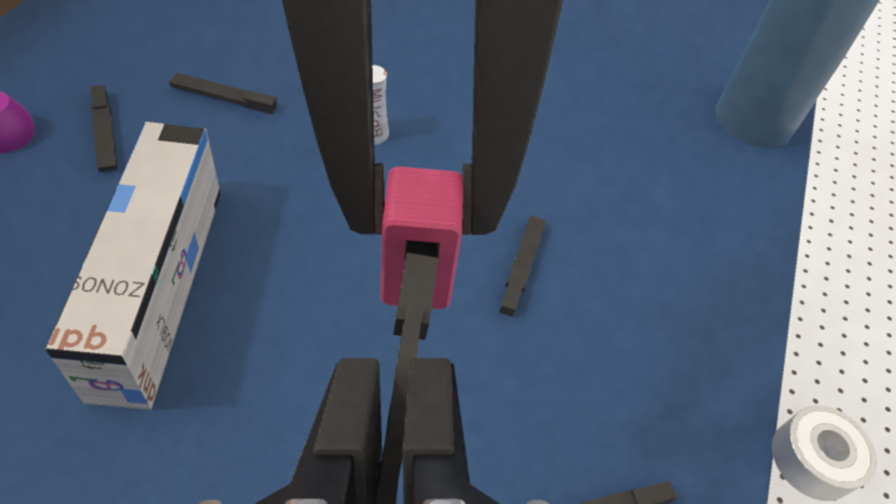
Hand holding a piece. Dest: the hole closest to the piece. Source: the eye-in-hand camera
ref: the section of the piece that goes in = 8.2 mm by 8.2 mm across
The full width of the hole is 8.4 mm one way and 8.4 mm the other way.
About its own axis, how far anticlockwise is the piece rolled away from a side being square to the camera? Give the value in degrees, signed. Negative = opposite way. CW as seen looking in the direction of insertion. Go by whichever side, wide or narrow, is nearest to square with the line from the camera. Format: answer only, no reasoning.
-2
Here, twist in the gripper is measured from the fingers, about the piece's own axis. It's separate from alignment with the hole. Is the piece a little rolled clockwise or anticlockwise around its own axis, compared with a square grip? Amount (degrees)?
clockwise, 9 degrees
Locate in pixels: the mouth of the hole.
(421, 251)
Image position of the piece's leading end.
(420, 263)
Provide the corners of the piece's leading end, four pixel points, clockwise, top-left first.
(407, 252), (437, 257), (433, 274), (404, 269)
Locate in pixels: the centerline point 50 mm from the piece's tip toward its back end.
(393, 446)
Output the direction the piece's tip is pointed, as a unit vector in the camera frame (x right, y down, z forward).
[0.10, -0.80, 0.59]
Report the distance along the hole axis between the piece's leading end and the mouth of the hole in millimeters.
4.1 mm
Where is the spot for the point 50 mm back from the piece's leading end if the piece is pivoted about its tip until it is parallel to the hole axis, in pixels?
(407, 447)
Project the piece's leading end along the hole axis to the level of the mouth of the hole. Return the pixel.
(421, 251)
